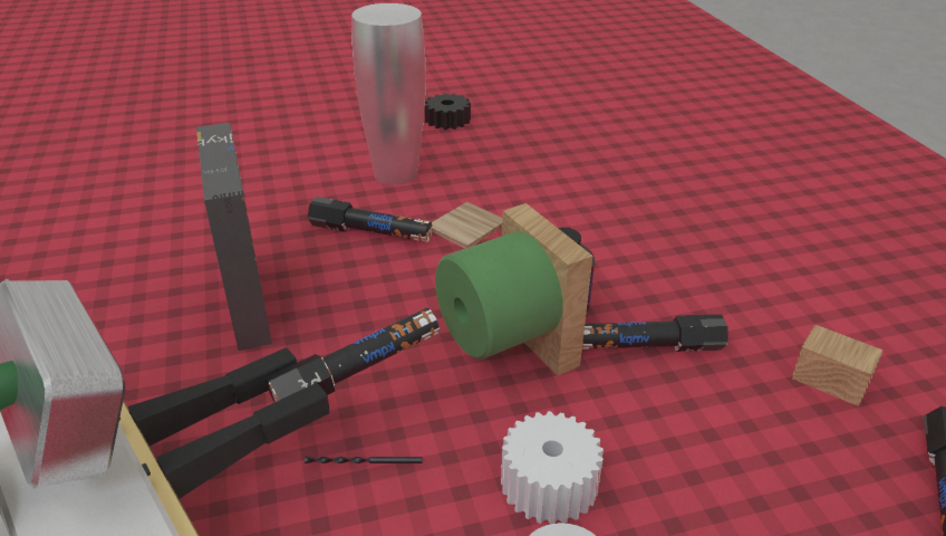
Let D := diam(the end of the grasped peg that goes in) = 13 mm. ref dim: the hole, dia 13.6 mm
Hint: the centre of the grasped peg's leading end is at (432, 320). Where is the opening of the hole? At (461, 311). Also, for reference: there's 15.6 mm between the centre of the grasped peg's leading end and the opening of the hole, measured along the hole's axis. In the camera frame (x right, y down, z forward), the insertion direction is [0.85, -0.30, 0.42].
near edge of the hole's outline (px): (466, 309)
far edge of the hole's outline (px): (455, 313)
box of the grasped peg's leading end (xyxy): [424, 307, 439, 333]
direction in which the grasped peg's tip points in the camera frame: [0.84, -0.39, 0.39]
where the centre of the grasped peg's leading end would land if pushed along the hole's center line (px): (461, 309)
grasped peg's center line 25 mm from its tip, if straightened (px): (383, 338)
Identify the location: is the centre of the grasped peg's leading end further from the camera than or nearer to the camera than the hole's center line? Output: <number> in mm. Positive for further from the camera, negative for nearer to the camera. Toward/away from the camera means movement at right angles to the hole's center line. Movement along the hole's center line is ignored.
-0.5
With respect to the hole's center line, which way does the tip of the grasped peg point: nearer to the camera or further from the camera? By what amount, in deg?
3° nearer
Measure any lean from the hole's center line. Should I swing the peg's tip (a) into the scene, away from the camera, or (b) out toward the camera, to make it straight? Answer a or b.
a
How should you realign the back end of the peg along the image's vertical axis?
Tilt it up
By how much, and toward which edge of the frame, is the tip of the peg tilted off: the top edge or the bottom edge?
5° toward the top edge
